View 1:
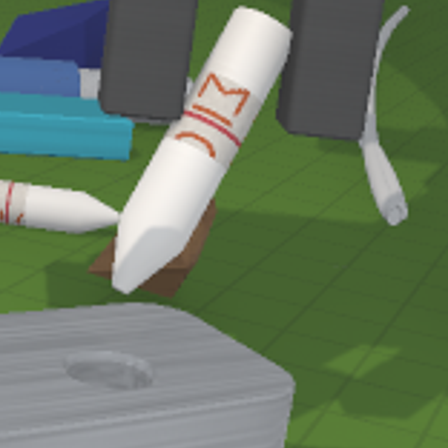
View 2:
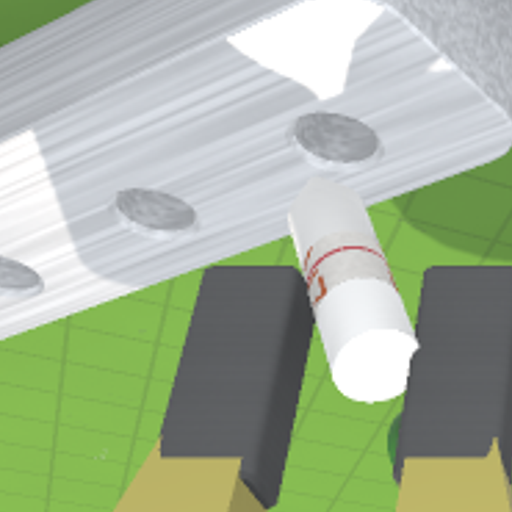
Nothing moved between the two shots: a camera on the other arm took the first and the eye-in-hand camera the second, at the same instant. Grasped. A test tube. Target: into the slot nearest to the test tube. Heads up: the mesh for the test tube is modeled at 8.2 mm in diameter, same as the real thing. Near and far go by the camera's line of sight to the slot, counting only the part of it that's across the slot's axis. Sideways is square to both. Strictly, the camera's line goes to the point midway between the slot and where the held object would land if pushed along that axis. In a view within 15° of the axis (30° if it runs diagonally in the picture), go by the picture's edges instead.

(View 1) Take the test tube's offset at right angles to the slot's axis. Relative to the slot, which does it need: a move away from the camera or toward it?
toward
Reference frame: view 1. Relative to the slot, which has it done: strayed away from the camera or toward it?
away
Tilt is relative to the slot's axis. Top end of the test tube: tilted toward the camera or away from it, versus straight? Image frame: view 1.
Away
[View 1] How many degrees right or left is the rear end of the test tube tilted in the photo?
21° right.
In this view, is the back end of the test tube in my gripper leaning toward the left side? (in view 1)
No
